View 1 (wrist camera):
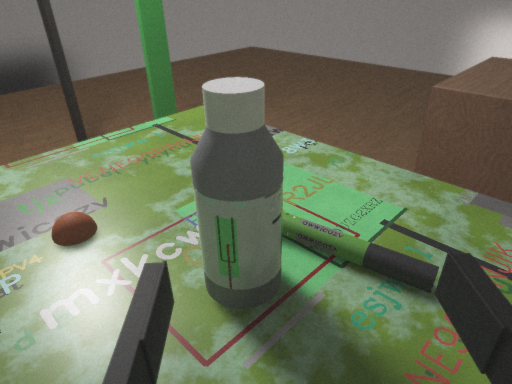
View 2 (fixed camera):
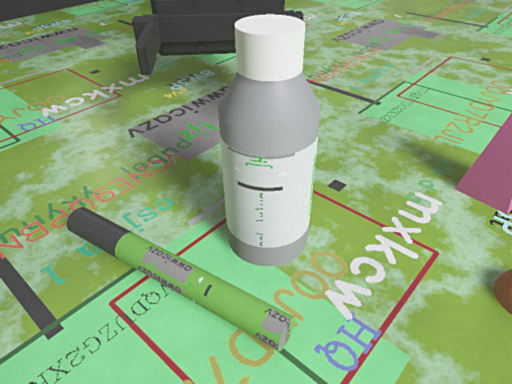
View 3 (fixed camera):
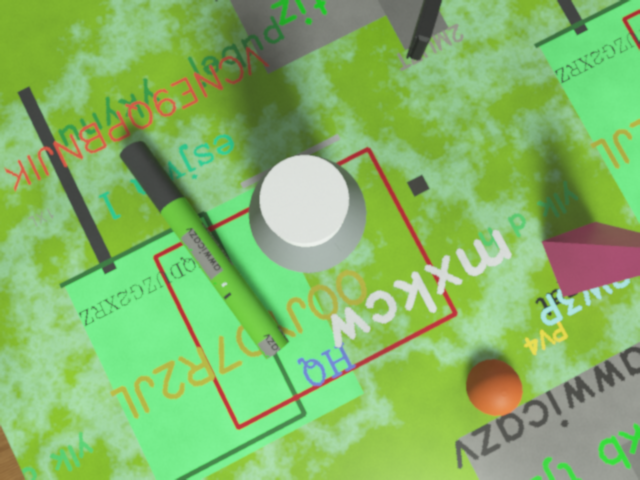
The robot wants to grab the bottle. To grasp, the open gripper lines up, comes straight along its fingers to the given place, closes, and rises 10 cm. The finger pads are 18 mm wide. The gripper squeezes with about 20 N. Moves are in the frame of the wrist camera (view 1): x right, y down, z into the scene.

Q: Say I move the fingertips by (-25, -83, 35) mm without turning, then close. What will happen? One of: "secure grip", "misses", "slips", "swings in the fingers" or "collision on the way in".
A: misses

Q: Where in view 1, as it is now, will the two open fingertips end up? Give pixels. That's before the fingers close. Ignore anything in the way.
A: (129, 61) and (338, 55)

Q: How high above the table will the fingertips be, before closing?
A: 132 mm
